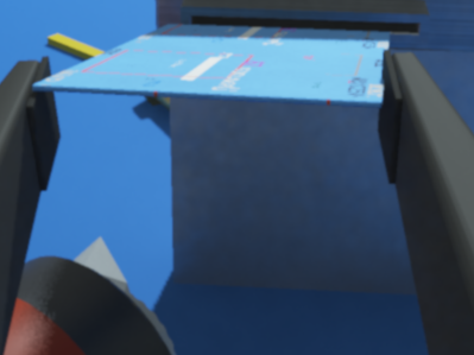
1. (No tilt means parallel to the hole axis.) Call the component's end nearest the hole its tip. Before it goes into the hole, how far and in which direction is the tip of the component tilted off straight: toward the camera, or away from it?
15° away from the camera
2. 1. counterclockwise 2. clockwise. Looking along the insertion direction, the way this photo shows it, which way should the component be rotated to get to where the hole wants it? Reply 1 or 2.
2
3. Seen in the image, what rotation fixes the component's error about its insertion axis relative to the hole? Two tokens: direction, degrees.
clockwise 2
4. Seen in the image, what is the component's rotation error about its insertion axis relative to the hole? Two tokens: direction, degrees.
anticlockwise 2
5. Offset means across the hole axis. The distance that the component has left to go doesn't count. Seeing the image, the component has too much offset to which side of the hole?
The left
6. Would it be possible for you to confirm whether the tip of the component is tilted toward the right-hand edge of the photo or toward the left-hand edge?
It is tilted toward the right-hand edge.
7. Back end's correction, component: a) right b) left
a
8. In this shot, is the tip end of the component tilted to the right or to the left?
It's tilted to the right.
